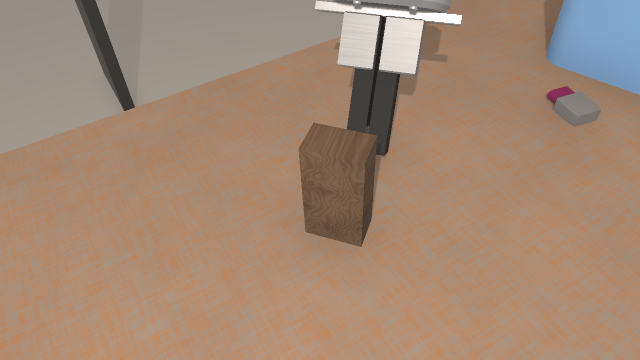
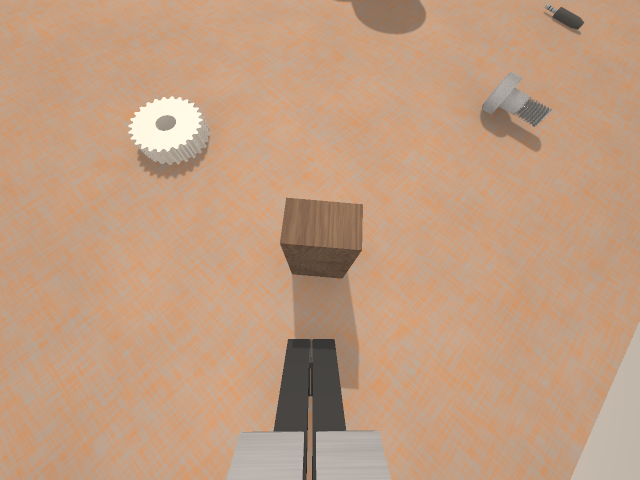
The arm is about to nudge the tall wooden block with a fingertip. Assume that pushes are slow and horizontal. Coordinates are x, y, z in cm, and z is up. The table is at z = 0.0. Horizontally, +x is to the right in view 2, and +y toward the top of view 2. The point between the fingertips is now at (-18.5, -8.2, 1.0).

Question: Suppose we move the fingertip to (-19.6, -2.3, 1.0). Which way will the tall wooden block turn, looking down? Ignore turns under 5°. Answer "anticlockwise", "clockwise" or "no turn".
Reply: clockwise
